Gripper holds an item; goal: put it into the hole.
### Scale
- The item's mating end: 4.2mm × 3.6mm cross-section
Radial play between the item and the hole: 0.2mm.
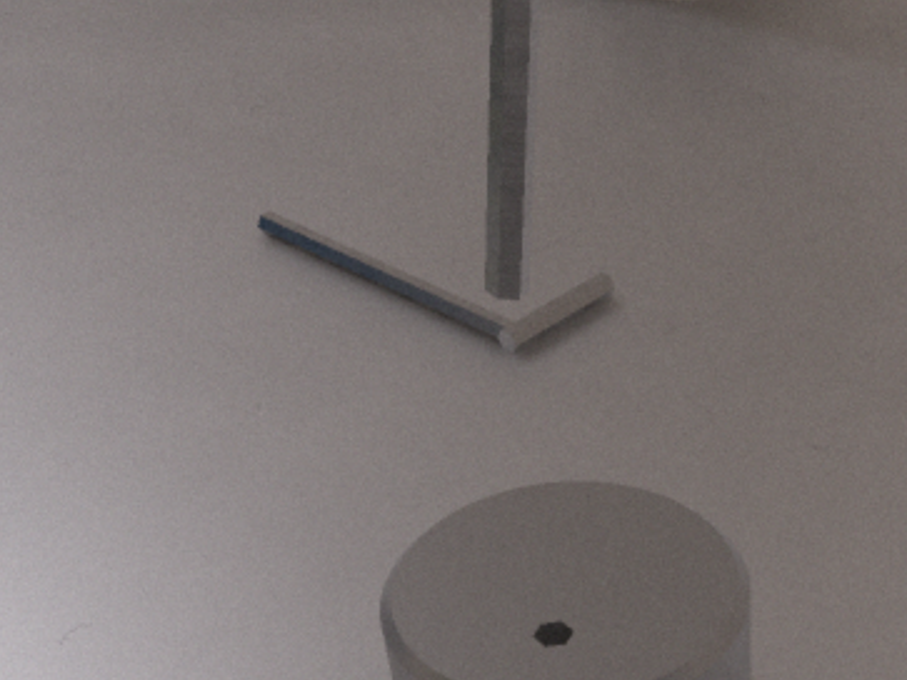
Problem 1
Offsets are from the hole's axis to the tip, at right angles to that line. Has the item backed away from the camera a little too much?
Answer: Yes
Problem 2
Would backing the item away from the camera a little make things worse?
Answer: Yes
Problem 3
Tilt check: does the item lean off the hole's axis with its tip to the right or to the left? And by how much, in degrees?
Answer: 8 deg left
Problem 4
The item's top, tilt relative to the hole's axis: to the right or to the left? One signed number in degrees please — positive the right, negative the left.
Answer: +8
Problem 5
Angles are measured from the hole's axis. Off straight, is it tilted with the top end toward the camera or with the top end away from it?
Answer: Top away
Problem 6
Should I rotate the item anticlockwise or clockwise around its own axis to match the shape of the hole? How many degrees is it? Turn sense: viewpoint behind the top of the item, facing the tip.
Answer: 1 deg clockwise
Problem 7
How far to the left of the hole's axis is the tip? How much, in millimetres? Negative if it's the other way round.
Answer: +0.7
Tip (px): (506, 293)
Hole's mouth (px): (553, 634)
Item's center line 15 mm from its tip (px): (511, 137)
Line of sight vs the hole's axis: 50 deg
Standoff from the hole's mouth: 40.5 mm
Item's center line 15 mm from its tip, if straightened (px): (488, 140)
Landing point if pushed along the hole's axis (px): (545, 618)
